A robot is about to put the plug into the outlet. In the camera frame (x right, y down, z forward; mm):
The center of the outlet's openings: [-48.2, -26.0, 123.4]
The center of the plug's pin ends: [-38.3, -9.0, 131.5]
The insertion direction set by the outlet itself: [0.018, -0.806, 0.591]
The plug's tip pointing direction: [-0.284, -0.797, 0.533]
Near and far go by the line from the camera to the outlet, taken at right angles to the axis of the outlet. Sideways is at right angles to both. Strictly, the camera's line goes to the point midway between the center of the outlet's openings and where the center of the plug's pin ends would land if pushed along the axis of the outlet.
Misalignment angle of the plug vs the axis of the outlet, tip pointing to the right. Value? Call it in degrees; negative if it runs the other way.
-17
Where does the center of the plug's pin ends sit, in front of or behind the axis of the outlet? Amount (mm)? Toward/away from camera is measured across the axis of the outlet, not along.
Behind, 10.5 mm
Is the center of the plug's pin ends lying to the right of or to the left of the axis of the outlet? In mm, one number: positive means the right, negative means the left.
16.3
